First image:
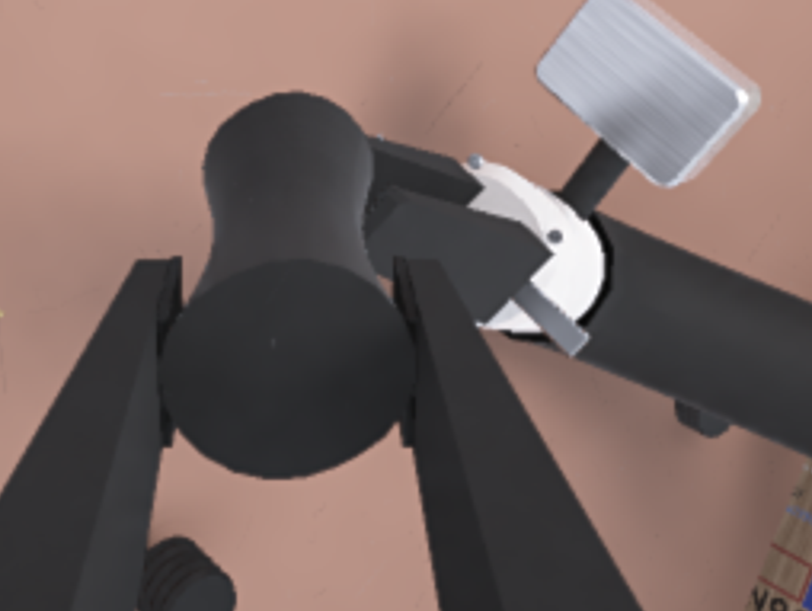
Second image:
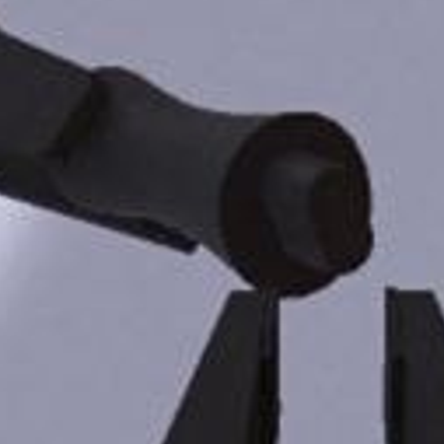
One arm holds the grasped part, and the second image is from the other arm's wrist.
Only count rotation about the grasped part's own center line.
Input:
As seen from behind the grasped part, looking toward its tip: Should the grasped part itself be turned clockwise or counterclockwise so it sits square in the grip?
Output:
clockwise

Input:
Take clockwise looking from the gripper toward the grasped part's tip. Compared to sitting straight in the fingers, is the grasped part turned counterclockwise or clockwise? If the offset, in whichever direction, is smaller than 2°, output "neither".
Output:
counterclockwise
